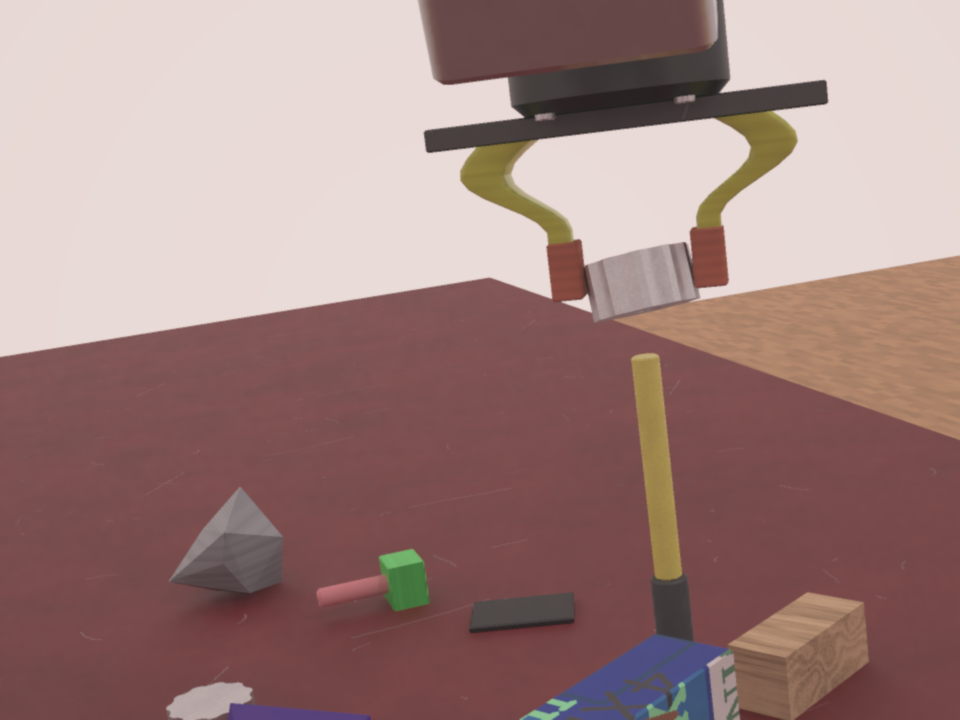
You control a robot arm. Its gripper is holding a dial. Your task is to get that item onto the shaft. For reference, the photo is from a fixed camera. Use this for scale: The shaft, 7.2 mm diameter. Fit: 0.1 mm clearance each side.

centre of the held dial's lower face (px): [647, 310]
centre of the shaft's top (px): [645, 356]
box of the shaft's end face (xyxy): [632, 353, 657, 358]
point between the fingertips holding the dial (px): [640, 291]
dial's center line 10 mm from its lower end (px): [638, 272]
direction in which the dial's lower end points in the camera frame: [0.22, 0.98, -0.04]
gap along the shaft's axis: 12.0 mm
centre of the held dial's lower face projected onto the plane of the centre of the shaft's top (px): [652, 354]
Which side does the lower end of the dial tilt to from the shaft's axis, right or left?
right
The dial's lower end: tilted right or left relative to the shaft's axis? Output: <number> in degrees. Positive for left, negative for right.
-7
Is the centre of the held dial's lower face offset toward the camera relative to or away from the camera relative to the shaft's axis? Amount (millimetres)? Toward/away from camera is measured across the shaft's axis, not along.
away, 0.7 mm
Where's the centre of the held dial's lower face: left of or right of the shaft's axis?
right
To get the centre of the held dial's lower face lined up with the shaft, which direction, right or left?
left
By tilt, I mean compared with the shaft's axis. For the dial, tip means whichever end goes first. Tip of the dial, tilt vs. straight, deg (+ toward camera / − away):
12°
